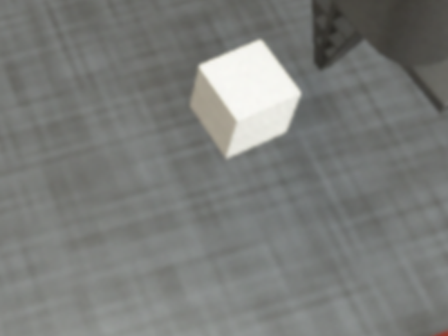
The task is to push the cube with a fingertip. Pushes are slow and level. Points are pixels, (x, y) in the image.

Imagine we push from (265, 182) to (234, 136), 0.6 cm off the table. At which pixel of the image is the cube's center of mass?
(243, 99)

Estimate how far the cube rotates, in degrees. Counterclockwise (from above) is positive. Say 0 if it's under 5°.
-14
